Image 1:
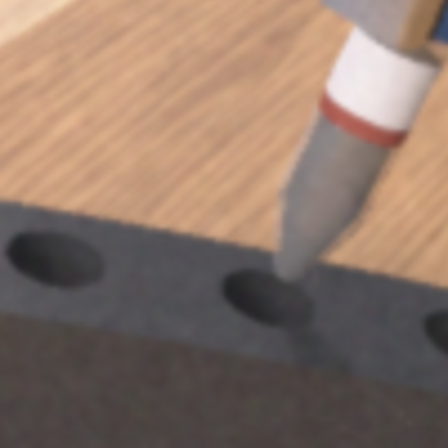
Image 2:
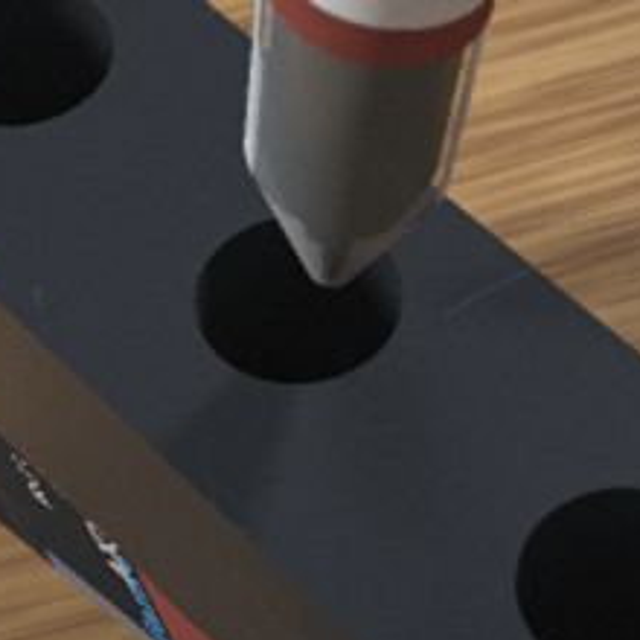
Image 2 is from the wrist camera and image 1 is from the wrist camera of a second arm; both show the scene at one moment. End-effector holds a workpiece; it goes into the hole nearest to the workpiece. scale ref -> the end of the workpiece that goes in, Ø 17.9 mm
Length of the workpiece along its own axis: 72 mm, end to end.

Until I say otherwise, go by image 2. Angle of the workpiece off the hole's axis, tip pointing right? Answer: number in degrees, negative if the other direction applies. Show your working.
Tip at [331, 266]
20 mm back along its center line: [355, 118]
If it were straight, that would be at [317, 111]
The difference has a component of 37.5 px right
At about 12.07 px/mm, that's 37.5 / 12.07 = 3.1 mm
Its tail end leans asin(3.1 / 20) = 9° that way, so its tip points left
Answer: -9
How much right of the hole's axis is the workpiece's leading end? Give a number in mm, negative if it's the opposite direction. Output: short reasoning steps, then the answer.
Tip at [331, 266], hole at [298, 297]
Gap along the axis ≈ 4.6 mm
Pushed straight in, it lands at [333, 298]
Its miss has a component of 34.9 px right
Scale that way ≈ 10.5 px/mm
Offset = 34.9 / 10.5 = 3.3 mm
Answer: +3.3
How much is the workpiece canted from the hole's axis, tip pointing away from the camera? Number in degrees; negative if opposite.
+2
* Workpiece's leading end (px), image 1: [285, 275]
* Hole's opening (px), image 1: [269, 298]
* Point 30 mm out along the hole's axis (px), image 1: [314, 172]
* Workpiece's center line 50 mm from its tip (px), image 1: [393, 58]
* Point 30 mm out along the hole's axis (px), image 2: [270, 62]
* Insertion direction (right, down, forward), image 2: [0.00, 0.43, 0.90]
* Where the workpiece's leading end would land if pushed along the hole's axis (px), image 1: [279, 293]
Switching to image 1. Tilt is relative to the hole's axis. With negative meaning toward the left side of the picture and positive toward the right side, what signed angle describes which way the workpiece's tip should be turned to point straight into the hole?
+5°
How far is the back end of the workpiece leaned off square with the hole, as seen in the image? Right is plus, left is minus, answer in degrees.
5°
